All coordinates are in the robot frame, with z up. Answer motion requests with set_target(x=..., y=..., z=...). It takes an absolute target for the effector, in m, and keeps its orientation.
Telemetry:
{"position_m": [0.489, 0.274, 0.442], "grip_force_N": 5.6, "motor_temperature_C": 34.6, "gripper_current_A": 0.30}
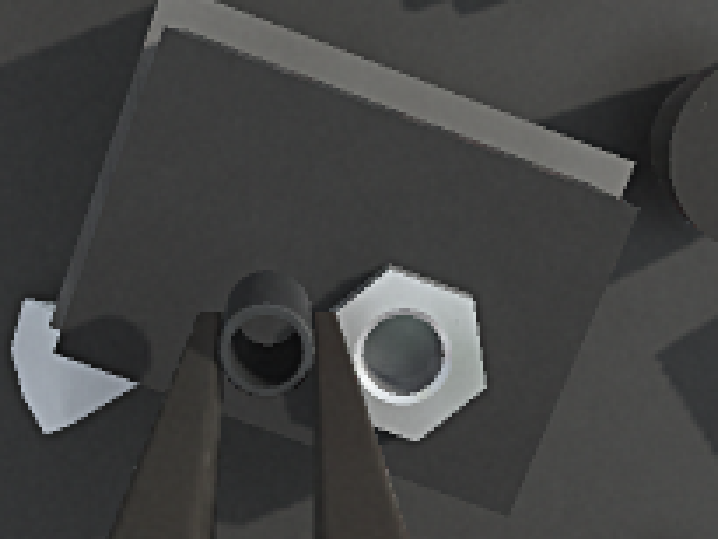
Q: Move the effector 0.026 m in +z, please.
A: set_target(x=0.489, y=0.274, z=0.468)
